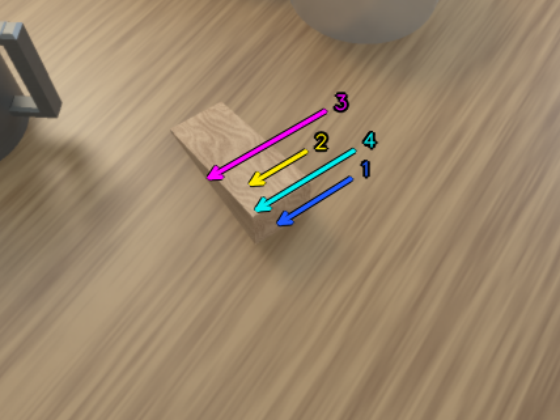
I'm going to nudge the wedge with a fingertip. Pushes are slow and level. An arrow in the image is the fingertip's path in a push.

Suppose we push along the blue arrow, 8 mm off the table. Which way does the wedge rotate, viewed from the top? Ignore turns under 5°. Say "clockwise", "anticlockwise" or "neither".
clockwise
